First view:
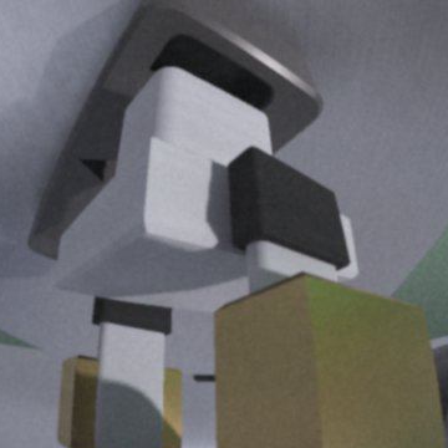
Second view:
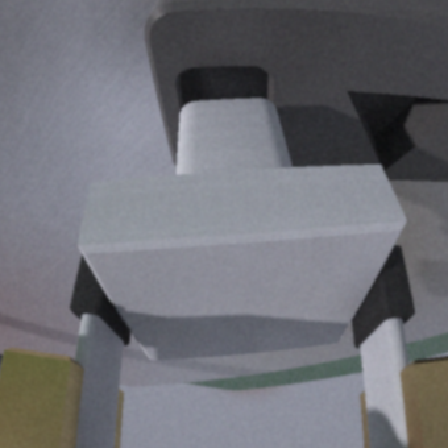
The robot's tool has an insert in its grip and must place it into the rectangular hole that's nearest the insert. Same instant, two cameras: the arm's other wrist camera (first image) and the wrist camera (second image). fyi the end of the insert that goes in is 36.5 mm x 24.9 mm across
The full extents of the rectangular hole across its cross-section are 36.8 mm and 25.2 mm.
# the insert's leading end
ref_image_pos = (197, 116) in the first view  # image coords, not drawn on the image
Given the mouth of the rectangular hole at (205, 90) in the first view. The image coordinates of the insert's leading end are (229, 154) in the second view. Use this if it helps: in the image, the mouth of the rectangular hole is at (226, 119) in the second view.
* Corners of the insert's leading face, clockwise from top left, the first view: (164, 61), (274, 119), (220, 157), (120, 116)
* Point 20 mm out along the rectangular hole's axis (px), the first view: (203, 134)
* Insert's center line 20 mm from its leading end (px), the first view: (196, 177)
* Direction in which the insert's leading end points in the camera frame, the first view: [-0.01, -0.89, 0.45]
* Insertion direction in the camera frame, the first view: [0.02, -0.81, 0.59]
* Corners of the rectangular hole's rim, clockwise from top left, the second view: (176, 71), (271, 68), (267, 160), (192, 161)
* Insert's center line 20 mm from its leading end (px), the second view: (234, 207)
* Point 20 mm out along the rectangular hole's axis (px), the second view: (223, 170)
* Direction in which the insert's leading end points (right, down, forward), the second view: [-0.13, -0.78, 0.62]
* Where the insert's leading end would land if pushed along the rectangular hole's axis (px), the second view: (231, 124)
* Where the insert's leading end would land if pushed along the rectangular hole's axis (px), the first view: (199, 90)

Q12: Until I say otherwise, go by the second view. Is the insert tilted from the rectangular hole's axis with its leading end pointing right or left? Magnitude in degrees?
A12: 6° left

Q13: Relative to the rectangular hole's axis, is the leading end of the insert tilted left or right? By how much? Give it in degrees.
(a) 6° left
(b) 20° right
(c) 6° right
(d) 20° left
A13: a

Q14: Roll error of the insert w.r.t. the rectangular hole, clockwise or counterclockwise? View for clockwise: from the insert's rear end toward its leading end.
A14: Clockwise

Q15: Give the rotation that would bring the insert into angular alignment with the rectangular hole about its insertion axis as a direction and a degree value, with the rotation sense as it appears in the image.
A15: anticlockwise 2 deg

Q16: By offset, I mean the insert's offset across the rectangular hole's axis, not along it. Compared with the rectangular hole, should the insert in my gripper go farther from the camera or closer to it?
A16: It should go closer to the camera.

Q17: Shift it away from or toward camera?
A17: Toward

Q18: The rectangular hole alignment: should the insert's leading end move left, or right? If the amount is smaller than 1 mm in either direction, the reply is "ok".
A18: Left

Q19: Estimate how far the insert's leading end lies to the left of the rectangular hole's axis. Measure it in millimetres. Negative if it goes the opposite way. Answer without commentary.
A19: -1.3

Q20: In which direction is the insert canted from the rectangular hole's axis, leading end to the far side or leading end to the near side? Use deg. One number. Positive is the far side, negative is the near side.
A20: 7

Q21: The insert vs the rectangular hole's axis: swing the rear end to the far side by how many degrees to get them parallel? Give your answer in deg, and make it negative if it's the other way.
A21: 7

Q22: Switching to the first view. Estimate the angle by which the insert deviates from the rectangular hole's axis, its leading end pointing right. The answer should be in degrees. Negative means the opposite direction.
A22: -2

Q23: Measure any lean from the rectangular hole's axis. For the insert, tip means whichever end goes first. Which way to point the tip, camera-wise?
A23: Away from the camera.

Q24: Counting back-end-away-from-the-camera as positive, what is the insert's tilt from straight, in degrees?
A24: 9 degrees
